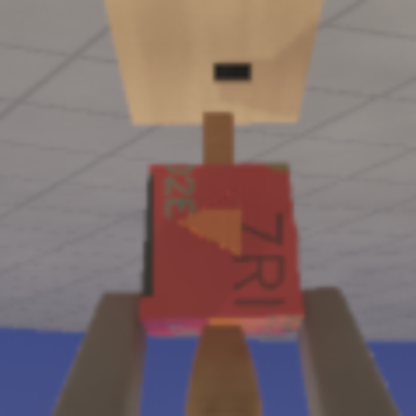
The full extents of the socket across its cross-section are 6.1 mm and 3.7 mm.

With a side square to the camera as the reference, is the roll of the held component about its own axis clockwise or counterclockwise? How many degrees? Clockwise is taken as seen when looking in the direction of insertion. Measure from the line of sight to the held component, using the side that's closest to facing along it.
Hard to tell from this view: probably between 6° clockwise and 24° counterclockwise. I'd look again from closer, or from another side.
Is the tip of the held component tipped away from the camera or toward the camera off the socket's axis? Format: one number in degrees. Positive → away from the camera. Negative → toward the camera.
-1
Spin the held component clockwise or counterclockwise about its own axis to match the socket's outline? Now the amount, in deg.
Hard to tell from this view: probably between 18° clockwise and 13° counterclockwise. I'd look again from closer, or from another side.
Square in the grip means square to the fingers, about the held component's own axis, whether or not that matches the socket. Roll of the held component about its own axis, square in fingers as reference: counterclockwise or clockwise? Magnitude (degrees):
Can't tell exactly from this view: somewhere between 4° clockwise and 27° counterclockwise. A closer look or another angle would help.
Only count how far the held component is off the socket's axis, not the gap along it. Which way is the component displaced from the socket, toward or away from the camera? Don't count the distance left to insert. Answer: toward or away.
toward
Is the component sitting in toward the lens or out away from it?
in
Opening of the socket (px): (232, 73)
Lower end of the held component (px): (217, 118)
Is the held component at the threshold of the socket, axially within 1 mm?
No
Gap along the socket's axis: 5.6 mm
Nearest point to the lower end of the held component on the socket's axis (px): (233, 125)
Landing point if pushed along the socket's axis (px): (216, 64)
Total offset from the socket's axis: 3.1 mm
